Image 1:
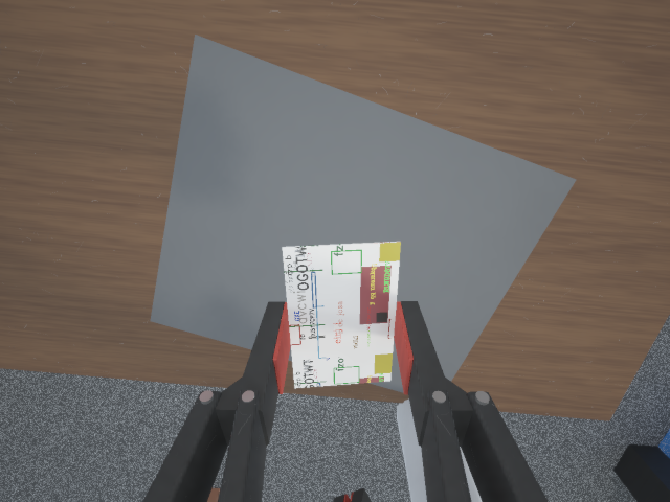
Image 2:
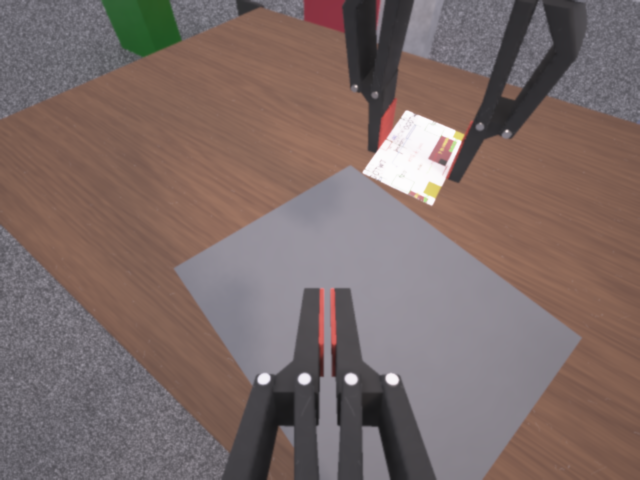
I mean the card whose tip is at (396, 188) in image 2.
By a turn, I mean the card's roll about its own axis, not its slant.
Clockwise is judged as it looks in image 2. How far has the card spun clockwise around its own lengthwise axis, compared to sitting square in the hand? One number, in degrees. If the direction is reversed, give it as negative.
5.7
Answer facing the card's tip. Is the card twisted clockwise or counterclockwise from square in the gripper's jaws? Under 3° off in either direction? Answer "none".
clockwise
